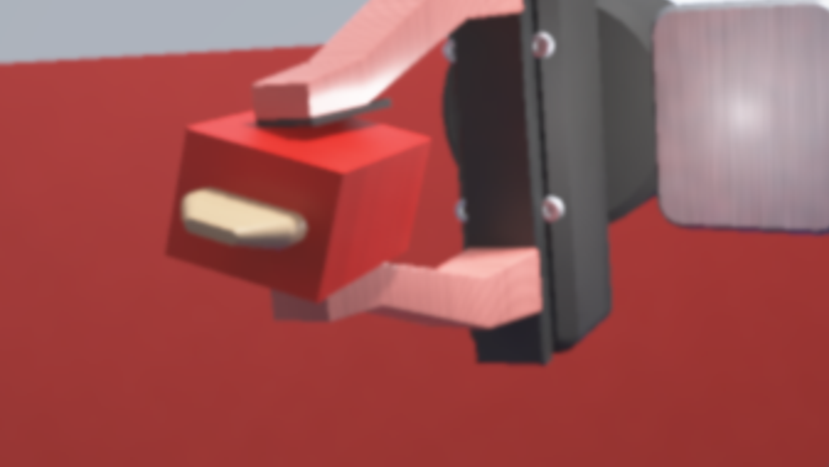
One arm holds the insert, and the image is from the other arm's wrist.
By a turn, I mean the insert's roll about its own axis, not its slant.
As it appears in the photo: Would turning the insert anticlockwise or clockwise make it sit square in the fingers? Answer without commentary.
Anticlockwise

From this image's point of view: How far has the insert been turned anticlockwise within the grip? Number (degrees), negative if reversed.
-17.1
